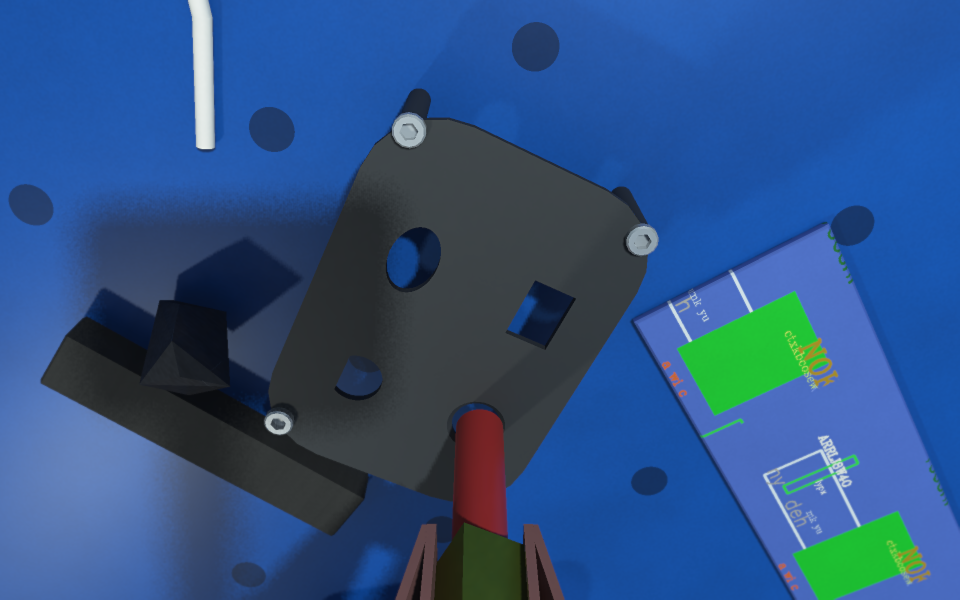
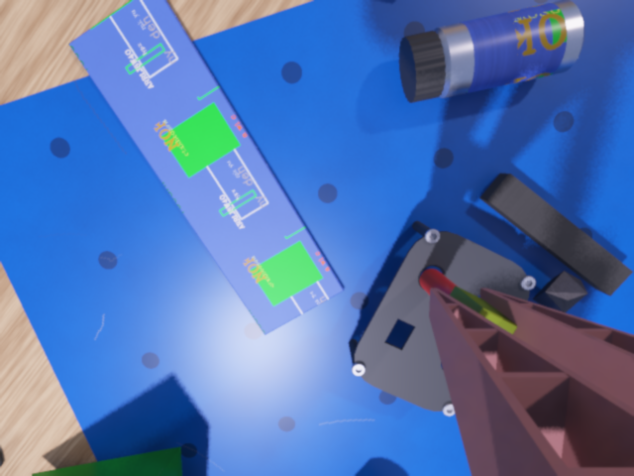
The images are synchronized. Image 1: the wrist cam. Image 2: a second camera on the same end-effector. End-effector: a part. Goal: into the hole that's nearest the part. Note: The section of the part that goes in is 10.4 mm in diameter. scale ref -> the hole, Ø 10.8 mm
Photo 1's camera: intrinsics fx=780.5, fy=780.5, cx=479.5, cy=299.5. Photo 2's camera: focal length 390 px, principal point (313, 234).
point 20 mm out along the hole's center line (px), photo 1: (475, 485)
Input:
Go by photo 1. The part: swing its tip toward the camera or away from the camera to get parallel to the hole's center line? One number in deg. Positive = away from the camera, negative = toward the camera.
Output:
+3
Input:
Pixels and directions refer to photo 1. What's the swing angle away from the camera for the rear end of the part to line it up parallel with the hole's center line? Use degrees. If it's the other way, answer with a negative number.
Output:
-3
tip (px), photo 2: (431, 279)
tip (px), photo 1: (479, 428)
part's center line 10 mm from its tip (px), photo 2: (438, 286)
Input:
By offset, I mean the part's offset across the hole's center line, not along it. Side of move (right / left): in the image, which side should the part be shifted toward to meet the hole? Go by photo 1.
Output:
Left
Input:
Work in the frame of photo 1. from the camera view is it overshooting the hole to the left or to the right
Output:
to the right
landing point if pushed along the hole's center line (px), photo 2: (430, 279)
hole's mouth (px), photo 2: (432, 278)
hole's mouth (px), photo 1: (475, 426)
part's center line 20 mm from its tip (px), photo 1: (479, 492)
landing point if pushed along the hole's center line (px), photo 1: (479, 424)
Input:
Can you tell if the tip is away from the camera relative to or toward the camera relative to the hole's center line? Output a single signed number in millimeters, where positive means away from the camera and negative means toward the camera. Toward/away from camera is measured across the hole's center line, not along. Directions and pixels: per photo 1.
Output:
0
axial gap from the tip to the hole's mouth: 1 mm
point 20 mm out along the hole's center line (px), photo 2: (446, 293)
